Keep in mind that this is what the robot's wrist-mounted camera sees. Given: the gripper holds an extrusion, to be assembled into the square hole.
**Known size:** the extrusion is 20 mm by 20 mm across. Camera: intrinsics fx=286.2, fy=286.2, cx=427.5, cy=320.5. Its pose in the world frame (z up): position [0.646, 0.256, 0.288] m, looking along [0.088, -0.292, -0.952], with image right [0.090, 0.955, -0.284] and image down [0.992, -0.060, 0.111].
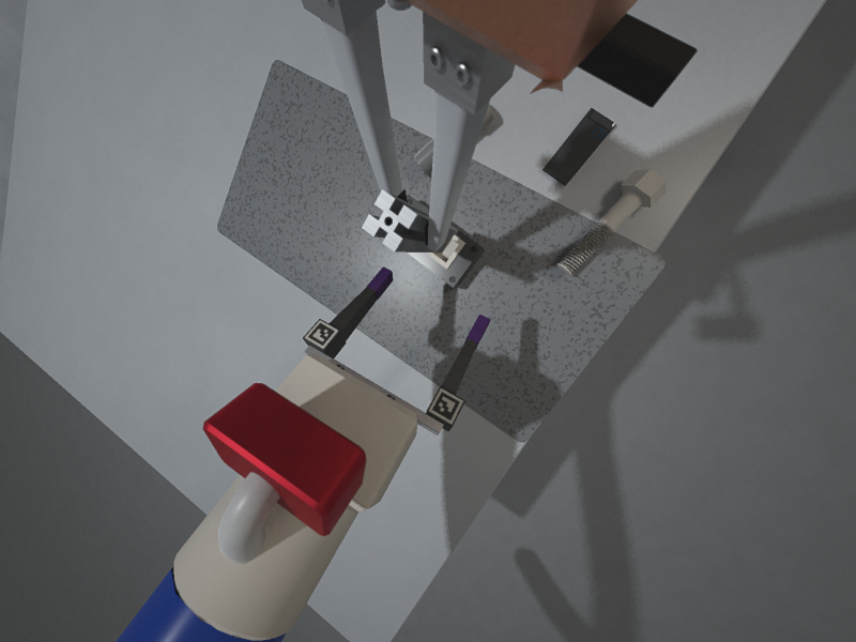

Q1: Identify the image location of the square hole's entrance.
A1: (443, 247)
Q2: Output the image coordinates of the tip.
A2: (439, 235)
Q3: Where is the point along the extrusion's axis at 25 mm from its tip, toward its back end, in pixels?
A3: (431, 233)
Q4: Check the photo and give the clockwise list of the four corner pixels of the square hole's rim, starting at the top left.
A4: (441, 231), (459, 244), (445, 262), (428, 250)
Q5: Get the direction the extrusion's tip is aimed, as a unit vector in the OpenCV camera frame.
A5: [0.26, -0.22, 0.94]
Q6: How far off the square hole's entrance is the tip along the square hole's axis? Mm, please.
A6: Unclear at this size: roughly 15 to 43 mm. A closer look would help.
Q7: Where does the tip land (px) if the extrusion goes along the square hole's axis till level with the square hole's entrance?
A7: (447, 241)
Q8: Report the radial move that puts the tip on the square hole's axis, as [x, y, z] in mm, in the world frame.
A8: [4.9, -4.0, 0.0]
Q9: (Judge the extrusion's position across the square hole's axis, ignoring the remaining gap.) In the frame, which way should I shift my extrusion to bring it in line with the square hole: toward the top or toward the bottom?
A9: bottom
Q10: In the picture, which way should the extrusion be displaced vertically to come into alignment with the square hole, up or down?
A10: Down
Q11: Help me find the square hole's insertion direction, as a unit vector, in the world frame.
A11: [0.00, 0.00, -1.00]
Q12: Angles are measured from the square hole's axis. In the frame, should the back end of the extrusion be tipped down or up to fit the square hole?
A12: up
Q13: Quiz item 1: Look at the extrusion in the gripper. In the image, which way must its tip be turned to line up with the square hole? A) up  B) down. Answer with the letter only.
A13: B
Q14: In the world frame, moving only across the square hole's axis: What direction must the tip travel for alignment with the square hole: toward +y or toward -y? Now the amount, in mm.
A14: 4.0 mm -y
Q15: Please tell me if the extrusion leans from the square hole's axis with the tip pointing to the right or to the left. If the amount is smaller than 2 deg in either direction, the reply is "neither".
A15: neither
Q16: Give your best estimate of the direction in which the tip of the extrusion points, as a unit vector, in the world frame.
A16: [-0.11, -0.01, -0.99]
